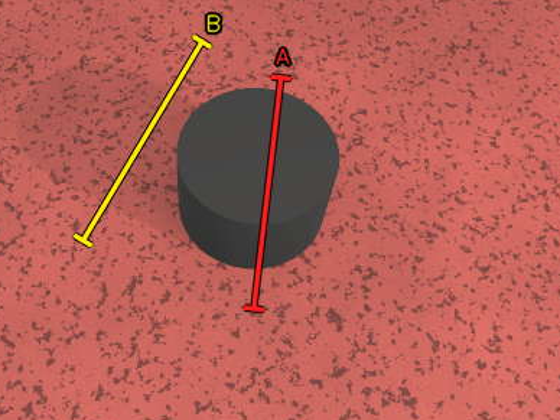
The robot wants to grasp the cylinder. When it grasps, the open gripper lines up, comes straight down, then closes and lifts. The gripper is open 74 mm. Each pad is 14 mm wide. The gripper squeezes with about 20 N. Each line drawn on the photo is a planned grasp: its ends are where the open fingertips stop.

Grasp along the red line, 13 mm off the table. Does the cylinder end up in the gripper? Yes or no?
Yes
